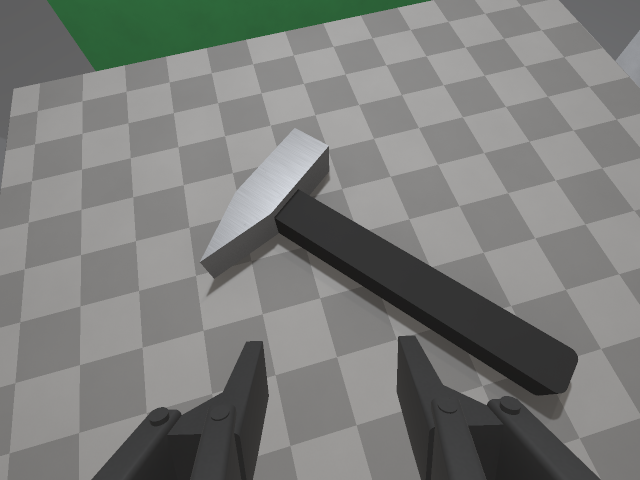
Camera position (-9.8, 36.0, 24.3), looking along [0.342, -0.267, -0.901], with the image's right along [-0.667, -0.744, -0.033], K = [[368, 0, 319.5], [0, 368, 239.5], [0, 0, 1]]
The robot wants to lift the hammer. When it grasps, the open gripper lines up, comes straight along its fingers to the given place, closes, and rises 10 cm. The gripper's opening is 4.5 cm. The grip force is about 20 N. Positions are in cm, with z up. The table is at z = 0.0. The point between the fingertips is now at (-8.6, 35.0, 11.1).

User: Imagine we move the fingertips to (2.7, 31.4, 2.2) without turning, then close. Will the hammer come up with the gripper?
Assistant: No.

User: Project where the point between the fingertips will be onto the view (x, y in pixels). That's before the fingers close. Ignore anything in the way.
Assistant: (260, 218)

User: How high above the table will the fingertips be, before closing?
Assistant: 2.2 cm

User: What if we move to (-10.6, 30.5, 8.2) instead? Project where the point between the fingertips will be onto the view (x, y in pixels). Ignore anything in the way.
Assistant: (441, 335)

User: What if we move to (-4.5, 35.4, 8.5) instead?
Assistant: (261, 307)

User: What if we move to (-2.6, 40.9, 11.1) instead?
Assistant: (96, 351)

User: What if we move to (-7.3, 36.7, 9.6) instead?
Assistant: (275, 376)

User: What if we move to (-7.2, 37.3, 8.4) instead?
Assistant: (265, 387)

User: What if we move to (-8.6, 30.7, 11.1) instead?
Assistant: (417, 285)

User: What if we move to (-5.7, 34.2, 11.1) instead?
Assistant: (295, 291)

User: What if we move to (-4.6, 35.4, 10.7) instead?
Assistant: (254, 294)
